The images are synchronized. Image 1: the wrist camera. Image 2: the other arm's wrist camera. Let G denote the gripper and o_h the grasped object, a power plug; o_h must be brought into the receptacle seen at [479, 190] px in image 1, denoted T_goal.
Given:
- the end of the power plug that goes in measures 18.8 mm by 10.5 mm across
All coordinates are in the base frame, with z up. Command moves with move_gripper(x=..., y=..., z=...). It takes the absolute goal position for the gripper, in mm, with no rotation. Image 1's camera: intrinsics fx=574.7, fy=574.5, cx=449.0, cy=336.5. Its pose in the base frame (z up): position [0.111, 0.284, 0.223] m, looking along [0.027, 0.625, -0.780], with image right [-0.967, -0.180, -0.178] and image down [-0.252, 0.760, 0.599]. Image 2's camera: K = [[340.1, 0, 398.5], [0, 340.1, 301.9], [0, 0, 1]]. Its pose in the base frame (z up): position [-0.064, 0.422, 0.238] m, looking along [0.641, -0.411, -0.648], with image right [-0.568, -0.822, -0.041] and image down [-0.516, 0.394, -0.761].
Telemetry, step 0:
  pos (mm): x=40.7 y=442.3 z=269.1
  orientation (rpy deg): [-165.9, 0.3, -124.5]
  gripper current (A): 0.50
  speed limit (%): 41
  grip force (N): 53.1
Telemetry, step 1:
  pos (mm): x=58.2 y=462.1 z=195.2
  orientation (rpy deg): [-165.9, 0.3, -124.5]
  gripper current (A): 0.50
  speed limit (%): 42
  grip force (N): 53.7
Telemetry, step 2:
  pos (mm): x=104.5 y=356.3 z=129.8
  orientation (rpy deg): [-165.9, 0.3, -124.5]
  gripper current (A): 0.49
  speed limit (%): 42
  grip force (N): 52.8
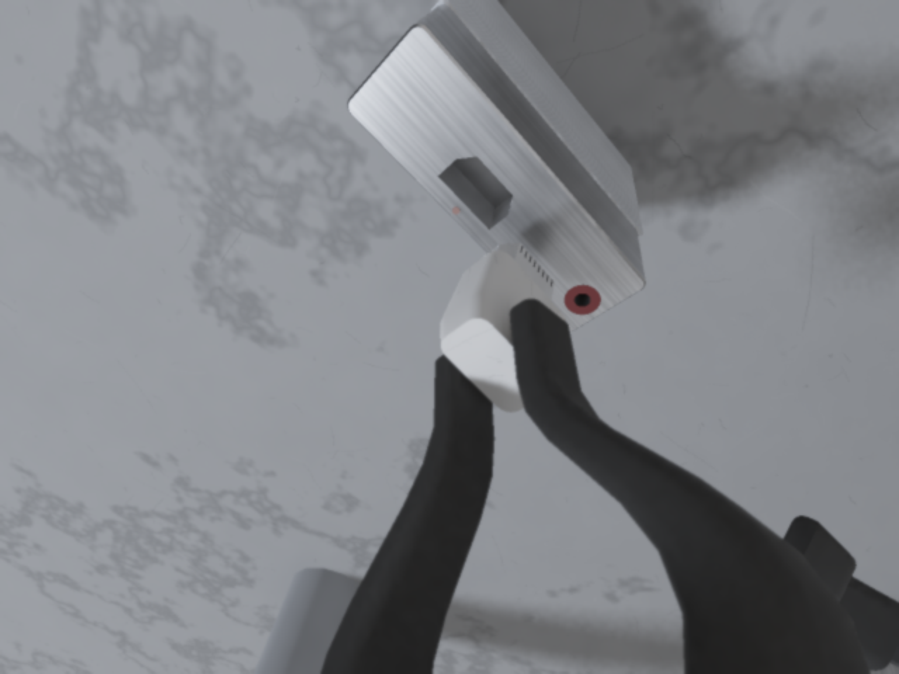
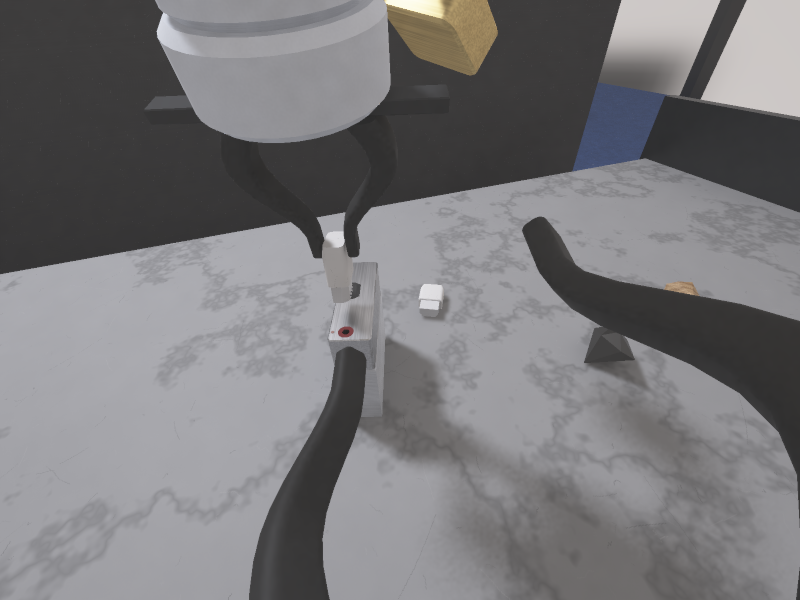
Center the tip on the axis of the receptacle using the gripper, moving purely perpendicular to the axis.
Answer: move_gripper(x=119.8, y=343.2, z=129.8)
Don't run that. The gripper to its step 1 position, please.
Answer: move_gripper(x=58.2, y=462.1, z=195.2)
